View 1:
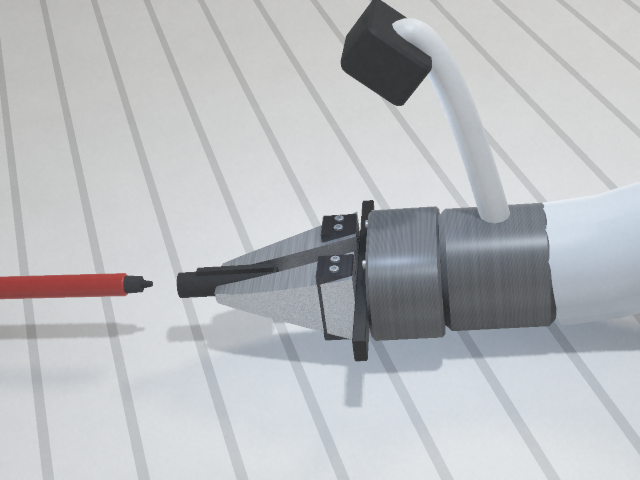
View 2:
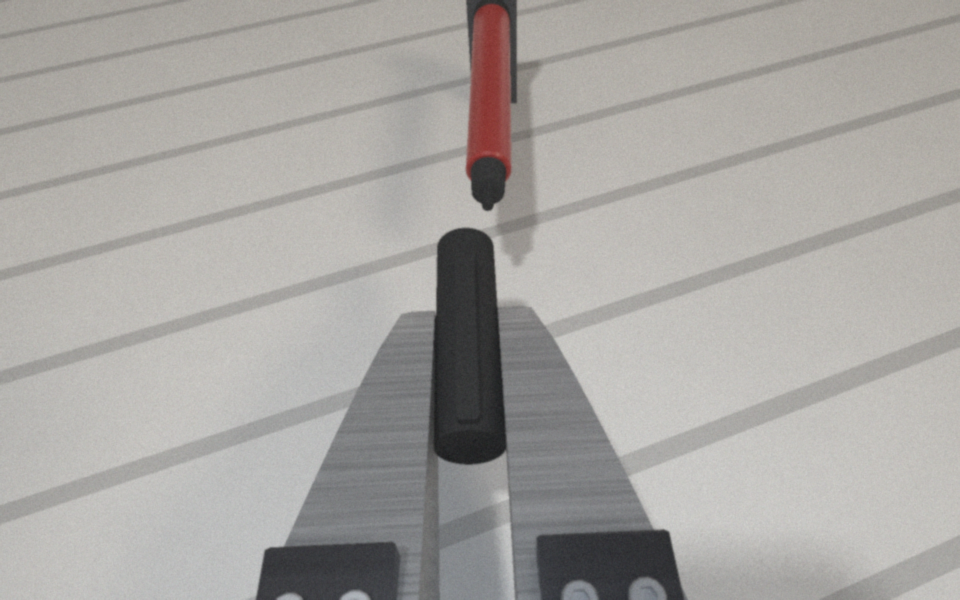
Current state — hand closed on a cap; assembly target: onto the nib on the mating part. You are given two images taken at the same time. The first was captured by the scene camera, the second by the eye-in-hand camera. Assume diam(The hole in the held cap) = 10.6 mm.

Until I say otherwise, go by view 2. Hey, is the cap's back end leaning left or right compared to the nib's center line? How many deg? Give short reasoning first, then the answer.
Leading end at (465, 247)
30 mm back along its center line: (468, 358)
If it were straight, that would be at (459, 358)
The difference has a component of 8.2 px right
At about 5.23 px/mm, that's 8.2 / 5.23 = 1.6 mm
Its back end leans asin(1.6 / 30) = 3° that way, so its leading end points left
Answer: Right, 3°
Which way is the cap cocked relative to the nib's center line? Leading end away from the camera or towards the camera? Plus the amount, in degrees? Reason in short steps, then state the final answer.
If it were straight, the cap would be seen about 45° from end-on
It's seen about 45° from end-on
Its back end leans 45 - 45 = 0°
Answer: 0°
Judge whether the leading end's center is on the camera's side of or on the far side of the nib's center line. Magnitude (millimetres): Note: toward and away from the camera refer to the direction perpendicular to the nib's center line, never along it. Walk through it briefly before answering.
View 2: leading end at (465, 247), nib at (487, 206)
View 1: leading end at (179, 285), nib at (152, 283)
Let g be the gap along the axis, d the offset away from view 2's camera, and s the offset to the right in view 2
s ≈ -4.8 mm
In view 2 it looks 8.9 mm out along the axis: 0.66 g + 0.75 d + 0.02 s = 8.9
In view 1 it looks 13.3 mm out along the axis: 0.96 g + 0.15 d + 0.25 s = 13.3
Solving: g = 15.3 mm, d = -1.5 mm
Answer: Camera's side, 1.5 mm
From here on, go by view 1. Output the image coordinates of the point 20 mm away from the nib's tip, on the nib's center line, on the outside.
(191, 282)
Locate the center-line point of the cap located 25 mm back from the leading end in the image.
(229, 282)
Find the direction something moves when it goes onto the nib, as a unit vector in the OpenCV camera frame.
[-0.99, 0.03, 0.16]
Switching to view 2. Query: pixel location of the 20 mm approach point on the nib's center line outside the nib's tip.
(486, 268)
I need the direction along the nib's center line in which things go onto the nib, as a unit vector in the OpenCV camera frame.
[0.02, -0.76, 0.64]
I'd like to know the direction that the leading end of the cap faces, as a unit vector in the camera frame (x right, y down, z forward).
[-0.03, -0.76, 0.65]
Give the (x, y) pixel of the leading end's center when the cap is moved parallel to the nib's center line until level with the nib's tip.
(467, 201)
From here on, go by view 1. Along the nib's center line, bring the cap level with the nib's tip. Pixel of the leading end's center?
(149, 286)
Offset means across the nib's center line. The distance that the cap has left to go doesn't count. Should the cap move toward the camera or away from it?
away
